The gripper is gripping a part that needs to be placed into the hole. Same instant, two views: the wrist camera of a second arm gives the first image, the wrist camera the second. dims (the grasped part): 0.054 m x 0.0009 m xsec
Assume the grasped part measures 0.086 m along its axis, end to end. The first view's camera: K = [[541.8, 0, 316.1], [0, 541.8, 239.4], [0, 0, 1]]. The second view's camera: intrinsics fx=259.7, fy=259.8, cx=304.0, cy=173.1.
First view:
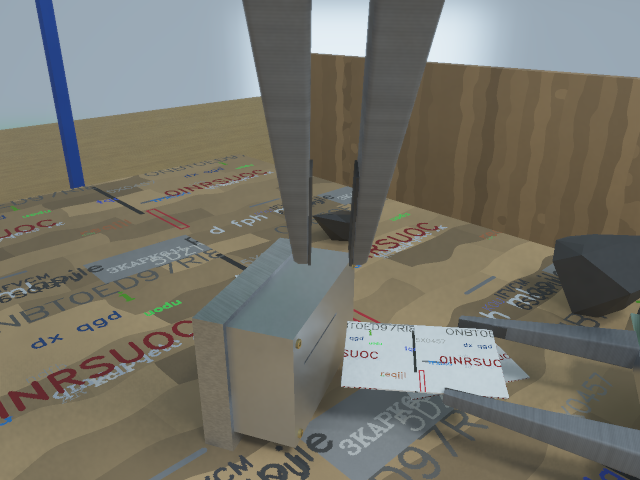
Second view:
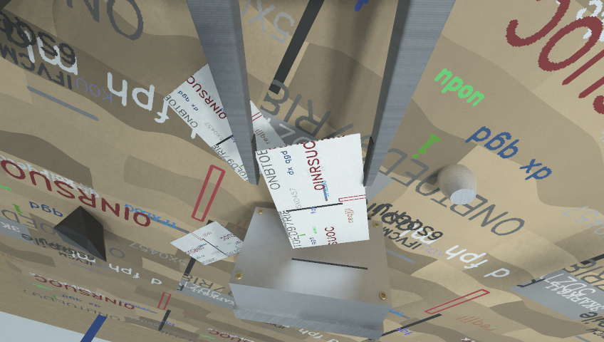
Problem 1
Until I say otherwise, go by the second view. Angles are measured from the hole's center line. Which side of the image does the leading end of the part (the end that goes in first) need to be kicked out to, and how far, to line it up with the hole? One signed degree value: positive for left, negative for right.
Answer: 13°

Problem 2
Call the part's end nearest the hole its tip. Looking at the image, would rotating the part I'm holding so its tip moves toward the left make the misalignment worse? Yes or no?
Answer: No

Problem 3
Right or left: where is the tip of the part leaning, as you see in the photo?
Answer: right

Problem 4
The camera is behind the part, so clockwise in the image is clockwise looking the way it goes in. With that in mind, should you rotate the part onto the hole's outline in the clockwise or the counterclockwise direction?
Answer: Rotate it in the clockwise direction.

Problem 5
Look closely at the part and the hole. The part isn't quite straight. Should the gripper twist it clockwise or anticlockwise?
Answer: clockwise

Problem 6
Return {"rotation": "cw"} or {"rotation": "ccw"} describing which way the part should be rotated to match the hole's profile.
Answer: {"rotation": "cw"}

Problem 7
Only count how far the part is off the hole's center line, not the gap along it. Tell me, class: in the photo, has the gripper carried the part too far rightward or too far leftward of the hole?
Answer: It has carried it too far leftward.

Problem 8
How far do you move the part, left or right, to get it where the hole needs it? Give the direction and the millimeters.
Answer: 1.3 mm right

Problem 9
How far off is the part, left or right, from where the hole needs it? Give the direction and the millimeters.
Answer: 1.3 mm left

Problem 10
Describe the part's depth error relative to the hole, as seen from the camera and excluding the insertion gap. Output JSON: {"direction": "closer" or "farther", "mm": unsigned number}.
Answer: {"direction": "farther", "mm": 7.4}

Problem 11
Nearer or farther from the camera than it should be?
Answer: farther
